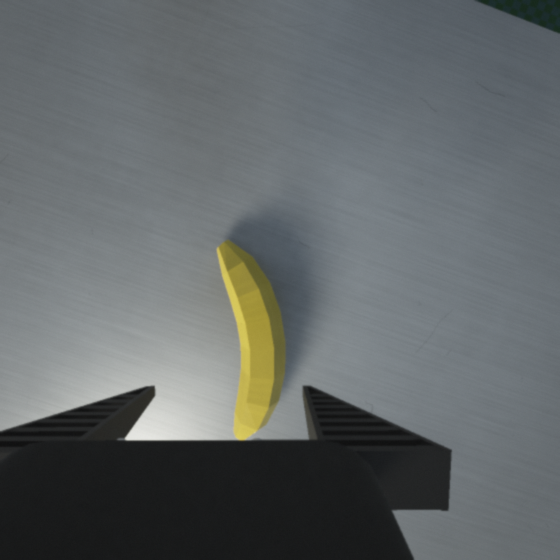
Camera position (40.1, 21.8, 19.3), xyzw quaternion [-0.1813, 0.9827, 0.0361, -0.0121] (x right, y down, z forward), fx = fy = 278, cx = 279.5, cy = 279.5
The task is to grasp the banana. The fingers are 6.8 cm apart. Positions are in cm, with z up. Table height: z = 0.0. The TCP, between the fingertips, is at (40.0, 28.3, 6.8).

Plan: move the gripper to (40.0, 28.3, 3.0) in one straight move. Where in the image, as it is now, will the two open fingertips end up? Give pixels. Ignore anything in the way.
(183, 360) and (296, 360)

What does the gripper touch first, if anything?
Nothing
